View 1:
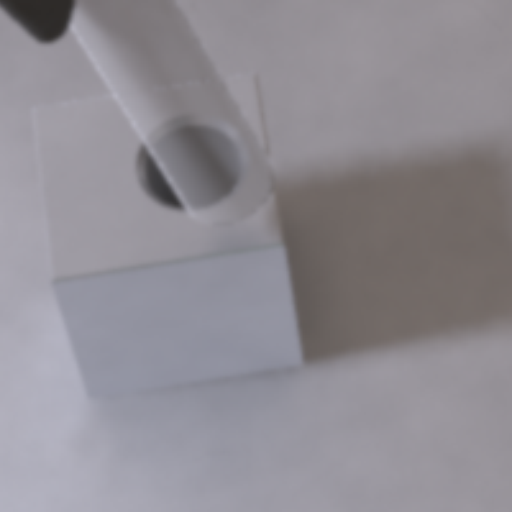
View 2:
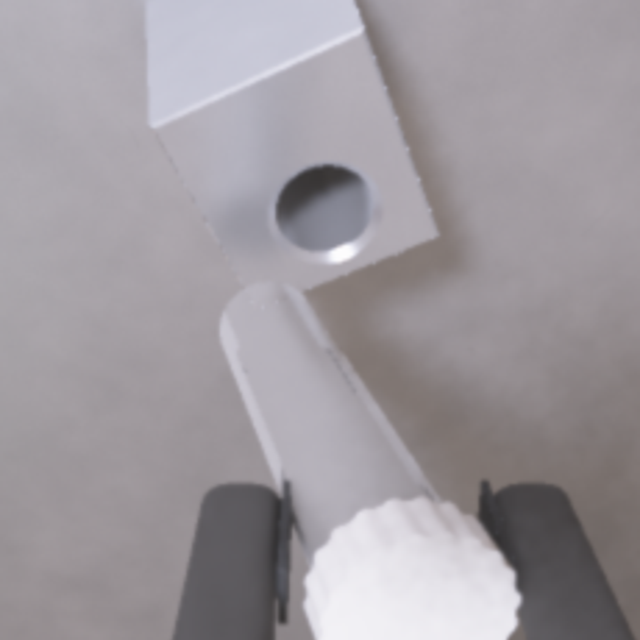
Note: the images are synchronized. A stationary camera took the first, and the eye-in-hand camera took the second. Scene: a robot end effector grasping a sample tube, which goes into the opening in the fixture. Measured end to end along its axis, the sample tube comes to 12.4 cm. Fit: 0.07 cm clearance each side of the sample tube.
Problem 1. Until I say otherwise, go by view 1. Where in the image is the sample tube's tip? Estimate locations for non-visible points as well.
(231, 189)

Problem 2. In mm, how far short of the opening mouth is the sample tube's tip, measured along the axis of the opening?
21.2 mm

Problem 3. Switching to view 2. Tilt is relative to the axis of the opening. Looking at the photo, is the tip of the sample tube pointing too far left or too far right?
It's pointing too far left.

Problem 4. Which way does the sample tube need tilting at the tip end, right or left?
Right

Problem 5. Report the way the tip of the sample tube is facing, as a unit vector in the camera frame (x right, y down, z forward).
[-0.22, -0.48, 0.85]

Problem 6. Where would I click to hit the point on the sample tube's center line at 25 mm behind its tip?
(286, 364)

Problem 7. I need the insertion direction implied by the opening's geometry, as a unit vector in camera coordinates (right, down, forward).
[-0.12, -0.75, 0.65]

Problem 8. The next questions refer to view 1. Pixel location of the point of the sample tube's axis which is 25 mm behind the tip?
(192, 124)

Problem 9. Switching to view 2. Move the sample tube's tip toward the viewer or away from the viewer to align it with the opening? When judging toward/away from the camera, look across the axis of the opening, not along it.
toward

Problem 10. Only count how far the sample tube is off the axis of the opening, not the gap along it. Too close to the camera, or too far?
Too far.

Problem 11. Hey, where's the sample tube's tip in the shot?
(267, 327)

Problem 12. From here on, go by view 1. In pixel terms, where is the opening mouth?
(192, 162)

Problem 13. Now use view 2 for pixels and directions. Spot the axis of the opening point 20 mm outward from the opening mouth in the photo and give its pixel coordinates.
(336, 261)

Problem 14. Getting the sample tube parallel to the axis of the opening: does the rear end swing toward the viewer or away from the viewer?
away

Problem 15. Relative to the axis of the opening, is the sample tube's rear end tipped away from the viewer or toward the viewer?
toward

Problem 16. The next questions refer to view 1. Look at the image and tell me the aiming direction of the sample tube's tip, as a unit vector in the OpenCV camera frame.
[0.32, 0.59, 0.74]

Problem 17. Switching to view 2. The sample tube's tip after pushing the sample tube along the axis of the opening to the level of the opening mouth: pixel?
(259, 275)

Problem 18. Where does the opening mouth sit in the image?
(325, 214)

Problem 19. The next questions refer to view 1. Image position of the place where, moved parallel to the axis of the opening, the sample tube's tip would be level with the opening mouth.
(239, 232)

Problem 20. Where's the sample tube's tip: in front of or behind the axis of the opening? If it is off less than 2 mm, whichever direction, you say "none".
in front

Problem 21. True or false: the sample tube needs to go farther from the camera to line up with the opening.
True
